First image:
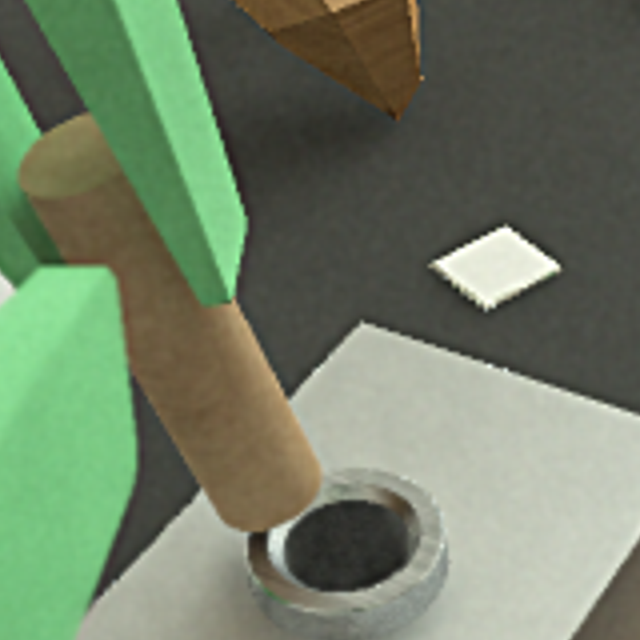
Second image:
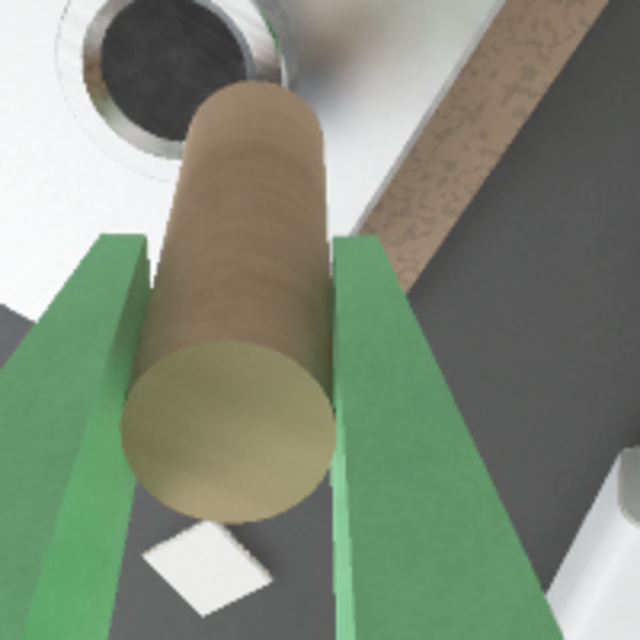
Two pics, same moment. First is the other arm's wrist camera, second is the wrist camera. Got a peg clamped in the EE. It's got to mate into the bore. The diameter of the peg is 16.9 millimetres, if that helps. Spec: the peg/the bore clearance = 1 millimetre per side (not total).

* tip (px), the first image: [269, 488]
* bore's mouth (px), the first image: [345, 536]
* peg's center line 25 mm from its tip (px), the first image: [204, 373]
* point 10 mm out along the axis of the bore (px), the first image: [337, 488]
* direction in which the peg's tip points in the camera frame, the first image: [0.23, 0.66, 0.71]
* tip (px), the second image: [255, 148]
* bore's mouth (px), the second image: [168, 75]
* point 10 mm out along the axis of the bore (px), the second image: [142, 105]
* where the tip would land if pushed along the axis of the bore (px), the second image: [262, 137]
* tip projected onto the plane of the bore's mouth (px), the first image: [272, 503]
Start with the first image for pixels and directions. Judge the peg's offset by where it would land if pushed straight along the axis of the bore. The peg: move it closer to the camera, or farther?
Closer
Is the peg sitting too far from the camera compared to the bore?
Yes
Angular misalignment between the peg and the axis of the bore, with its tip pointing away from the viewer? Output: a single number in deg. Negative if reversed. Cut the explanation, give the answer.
+0.4
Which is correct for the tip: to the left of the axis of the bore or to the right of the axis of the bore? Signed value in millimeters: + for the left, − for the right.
+9.7
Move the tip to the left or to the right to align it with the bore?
right
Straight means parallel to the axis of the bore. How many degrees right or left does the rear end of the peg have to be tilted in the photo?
12.8° right.
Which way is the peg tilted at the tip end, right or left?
Right
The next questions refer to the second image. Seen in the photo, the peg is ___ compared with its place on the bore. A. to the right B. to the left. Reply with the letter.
A
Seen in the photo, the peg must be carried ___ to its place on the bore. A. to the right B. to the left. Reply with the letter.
B
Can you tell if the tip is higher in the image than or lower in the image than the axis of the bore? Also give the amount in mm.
lower, 7.2 mm
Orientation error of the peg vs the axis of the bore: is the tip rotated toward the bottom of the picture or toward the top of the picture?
down
